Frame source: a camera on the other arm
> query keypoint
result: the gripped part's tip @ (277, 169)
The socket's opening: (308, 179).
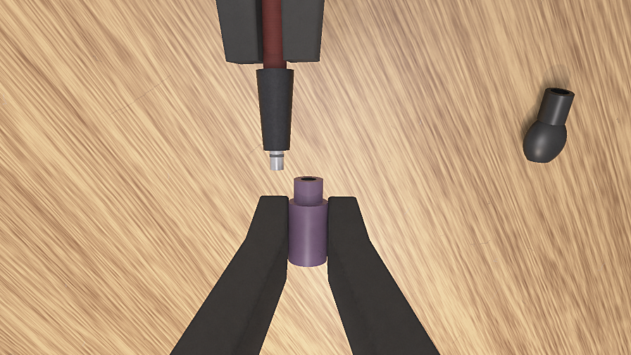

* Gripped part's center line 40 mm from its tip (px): (274, 18)
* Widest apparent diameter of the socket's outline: 15 px
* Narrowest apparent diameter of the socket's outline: 3 px
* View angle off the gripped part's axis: 83°
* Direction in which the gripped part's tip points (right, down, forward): [0.01, 0.99, 0.15]
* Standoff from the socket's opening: 2.9 mm
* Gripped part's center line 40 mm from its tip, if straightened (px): (276, 17)
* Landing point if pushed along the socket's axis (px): (277, 179)
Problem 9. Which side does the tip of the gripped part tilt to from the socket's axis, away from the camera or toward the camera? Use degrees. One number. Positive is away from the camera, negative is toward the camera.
-3
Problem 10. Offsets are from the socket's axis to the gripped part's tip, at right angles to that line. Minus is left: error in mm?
-8.8 mm
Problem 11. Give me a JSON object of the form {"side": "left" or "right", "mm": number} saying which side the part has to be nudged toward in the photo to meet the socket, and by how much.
{"side": "right", "mm": 8.8}
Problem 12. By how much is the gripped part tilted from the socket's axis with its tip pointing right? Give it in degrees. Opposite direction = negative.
1
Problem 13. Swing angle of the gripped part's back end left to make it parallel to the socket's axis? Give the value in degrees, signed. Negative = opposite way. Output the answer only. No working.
-1
